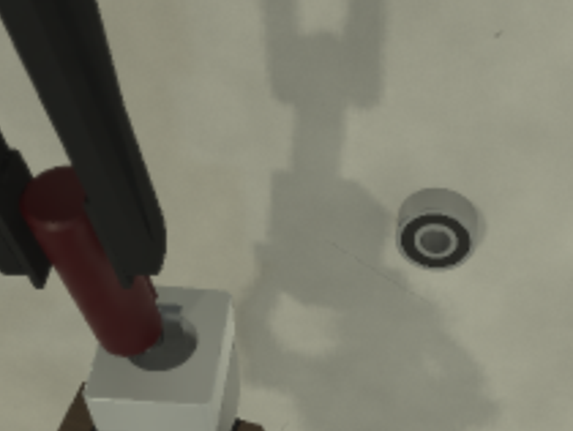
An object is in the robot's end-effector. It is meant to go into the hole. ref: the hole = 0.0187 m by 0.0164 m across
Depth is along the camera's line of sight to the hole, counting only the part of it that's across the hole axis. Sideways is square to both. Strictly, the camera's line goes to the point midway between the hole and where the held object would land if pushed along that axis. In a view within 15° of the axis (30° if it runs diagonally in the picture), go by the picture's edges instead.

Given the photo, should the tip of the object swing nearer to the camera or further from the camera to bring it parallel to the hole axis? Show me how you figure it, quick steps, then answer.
If it were straight, the object would be seen about 36° from end-on
It's seen about 31° from end-on
Its rear end leans 36 - 31 = 5° nearer to the camera, so its tip points further from the camera
So: Nearer
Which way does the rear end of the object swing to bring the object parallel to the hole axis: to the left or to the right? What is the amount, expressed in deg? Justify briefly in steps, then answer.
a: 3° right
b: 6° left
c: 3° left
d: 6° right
Tip at (130, 329)
50 mm back along its center line: (62, 198)
If it were straight, that would be at (90, 174)
The difference has a component of 31.9 px to the left
At about 6.01 px/mm, that's 31.9 / 6.01 = 5.3 mm
Its rear end leans asin(5.3 / 50) = 6° that way, so its tip points to the right
So: d
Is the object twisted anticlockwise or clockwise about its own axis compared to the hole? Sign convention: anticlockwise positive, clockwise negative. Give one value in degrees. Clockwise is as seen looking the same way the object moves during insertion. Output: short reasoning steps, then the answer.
Across its tip, its midline runs from (113, 357) to (147, 303)
Matched to the hole, that would run from (124, 359) to (137, 301)
So it's rolled about 19° clockwise
So: -19
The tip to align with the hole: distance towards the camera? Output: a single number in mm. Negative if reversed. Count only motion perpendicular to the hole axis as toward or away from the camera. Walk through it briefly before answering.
Tip at (130, 329), hole at (161, 341)
Gap along the axis ≈ 3.5 mm
Pushed straight in, it lands at (133, 338)
Its miss has a component of 9.0 px further from the camera
Scale that way ≈ 3.58 px/mm
Offset = 9.0 / 3.58 = 2.5 mm
So: +2.5
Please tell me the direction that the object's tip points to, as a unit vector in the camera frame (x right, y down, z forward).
[-0.06, 0.53, 0.84]
